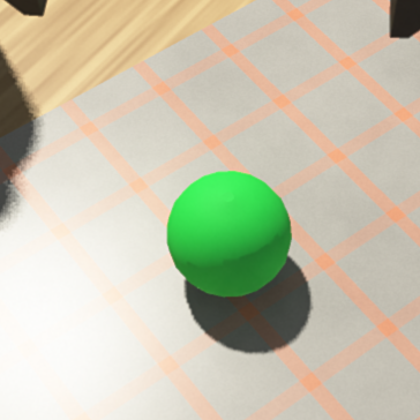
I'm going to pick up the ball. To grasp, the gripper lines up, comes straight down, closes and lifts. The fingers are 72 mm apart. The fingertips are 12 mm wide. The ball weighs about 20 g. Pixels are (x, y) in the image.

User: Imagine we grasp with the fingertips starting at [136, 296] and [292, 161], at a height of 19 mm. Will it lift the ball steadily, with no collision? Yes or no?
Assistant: Yes
